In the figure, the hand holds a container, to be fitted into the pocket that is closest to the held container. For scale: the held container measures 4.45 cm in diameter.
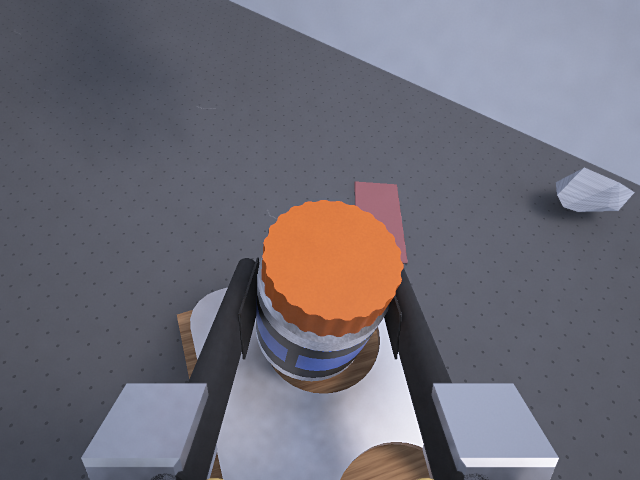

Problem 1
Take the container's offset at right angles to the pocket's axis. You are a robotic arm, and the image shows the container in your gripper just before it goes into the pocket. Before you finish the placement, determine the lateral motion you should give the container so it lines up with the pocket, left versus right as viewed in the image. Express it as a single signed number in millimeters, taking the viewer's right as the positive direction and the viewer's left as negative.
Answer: +5.5 mm
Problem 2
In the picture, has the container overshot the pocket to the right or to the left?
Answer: It has overshot to the left.
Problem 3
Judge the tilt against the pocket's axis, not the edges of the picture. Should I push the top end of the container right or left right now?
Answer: Left
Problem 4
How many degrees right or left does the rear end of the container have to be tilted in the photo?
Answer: 5° left.
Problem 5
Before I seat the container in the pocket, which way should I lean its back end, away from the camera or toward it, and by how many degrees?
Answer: Away from the camera, by 3 degrees.
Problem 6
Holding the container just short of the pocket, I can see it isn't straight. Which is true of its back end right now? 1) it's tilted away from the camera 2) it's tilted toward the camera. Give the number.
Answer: 2
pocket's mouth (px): (321,333)
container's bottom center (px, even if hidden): (309,327)
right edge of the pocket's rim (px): (379,341)
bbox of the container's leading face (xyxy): [260, 284, 356, 377]
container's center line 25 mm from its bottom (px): (318,301)
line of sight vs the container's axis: 23°
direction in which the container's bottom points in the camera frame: [-0.15, 0.57, 0.81]
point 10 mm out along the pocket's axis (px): (323,322)
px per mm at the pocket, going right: 2.3
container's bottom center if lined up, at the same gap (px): (322,328)
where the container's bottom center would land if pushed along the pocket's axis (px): (309,332)
